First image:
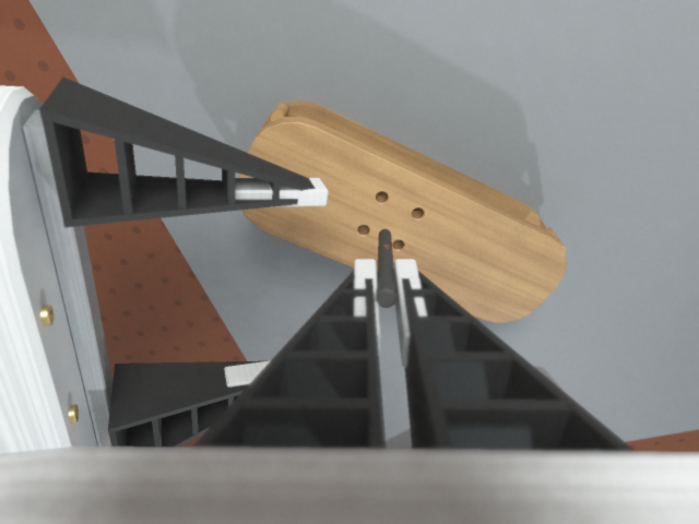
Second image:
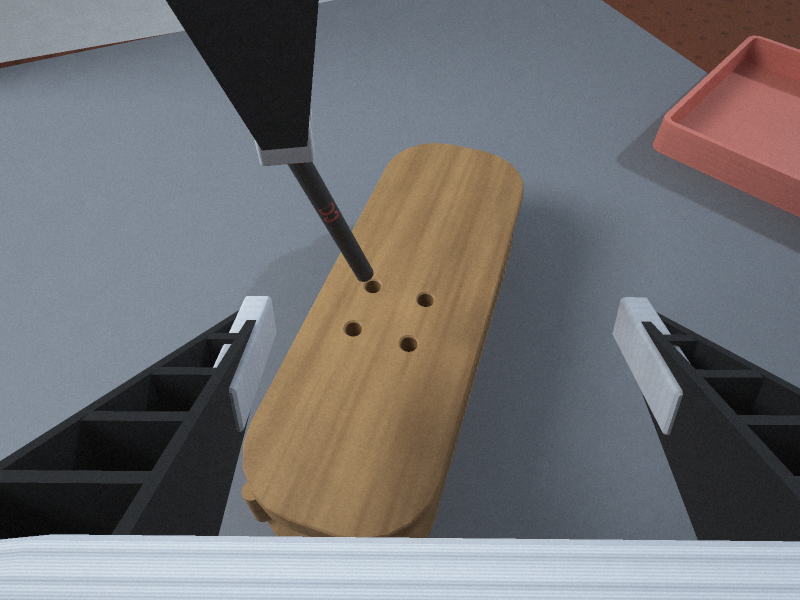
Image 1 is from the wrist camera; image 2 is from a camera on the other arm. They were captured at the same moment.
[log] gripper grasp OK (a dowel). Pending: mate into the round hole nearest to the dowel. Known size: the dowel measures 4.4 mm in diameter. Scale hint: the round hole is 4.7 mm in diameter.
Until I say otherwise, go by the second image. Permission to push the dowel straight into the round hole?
Not yet. Tilt the dowel's back end 17 degrees right and 4 degrees away from the camera, pivoting on its tip. Move the dowel 4 mm left. Then guide it straight in.
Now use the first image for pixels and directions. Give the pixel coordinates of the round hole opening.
(381, 197)
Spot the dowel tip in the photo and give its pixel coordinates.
(384, 234)
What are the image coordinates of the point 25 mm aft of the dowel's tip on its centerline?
(385, 252)
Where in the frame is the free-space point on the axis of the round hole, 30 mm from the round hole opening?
(385, 236)
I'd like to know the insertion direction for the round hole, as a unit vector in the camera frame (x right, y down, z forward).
[0.01, -0.54, 0.84]
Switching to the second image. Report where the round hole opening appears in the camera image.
(353, 328)
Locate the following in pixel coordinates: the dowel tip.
(365, 275)
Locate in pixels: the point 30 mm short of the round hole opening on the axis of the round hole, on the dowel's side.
(346, 253)
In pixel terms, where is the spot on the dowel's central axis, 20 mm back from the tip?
(336, 224)
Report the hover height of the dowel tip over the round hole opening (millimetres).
21
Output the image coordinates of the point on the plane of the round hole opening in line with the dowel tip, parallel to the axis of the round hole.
(368, 325)
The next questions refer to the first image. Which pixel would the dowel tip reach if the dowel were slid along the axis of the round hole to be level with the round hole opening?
(382, 207)
